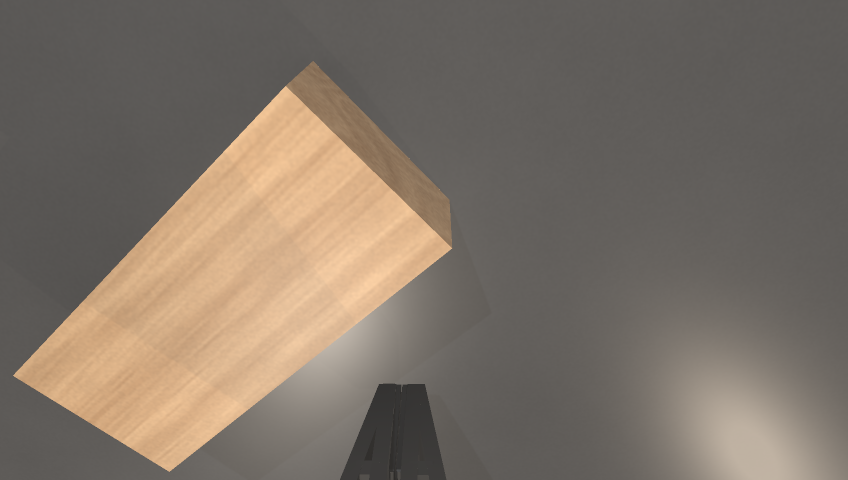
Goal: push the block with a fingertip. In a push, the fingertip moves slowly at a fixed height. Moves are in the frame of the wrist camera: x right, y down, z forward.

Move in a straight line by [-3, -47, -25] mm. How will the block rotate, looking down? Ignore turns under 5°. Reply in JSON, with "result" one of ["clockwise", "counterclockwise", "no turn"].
{"result": "counterclockwise"}
